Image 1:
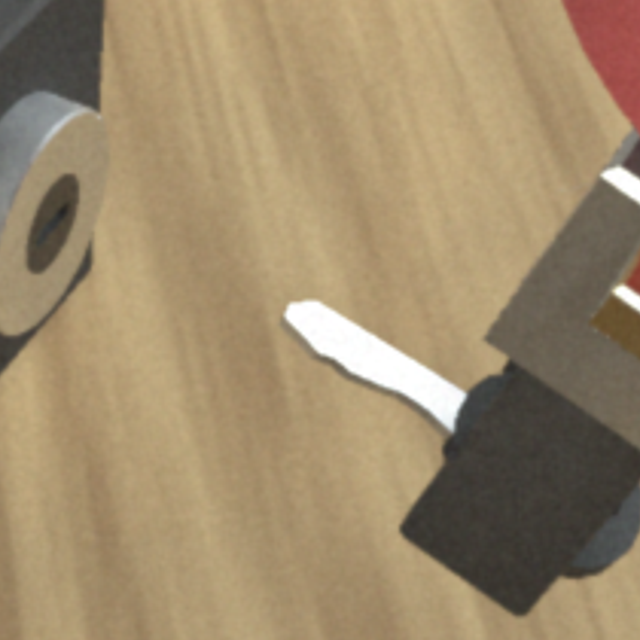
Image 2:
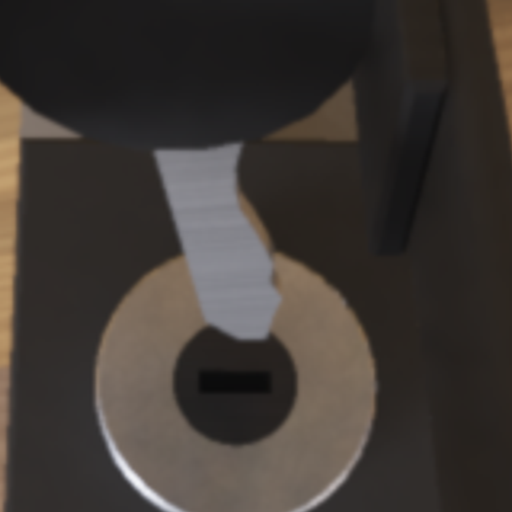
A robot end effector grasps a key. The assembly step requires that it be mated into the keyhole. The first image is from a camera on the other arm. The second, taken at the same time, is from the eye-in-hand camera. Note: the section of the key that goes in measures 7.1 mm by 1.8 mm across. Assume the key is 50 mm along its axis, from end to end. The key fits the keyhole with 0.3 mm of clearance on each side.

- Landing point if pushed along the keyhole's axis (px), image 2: [235, 381]
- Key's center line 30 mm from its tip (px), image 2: [186, 72]
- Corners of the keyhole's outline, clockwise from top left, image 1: [68, 199], [67, 214], [36, 248], [37, 233]
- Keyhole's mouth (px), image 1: [52, 223]
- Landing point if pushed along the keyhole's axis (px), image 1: [52, 223]
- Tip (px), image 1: [284, 314]
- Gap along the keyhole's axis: 31.4 mm
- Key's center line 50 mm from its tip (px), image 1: [633, 528]
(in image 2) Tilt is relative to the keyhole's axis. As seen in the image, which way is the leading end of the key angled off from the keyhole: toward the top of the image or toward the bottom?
bottom
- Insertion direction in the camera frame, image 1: [-0.88, -0.35, 0.31]
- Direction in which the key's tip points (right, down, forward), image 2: [0.21, 0.70, 0.69]
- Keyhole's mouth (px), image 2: [235, 381]
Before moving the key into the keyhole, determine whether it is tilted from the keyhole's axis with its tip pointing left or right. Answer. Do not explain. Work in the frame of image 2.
Right
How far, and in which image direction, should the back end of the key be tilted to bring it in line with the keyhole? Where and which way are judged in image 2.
11° to the right
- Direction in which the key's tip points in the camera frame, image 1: [-0.84, -0.52, -0.15]
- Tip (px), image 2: [253, 329]
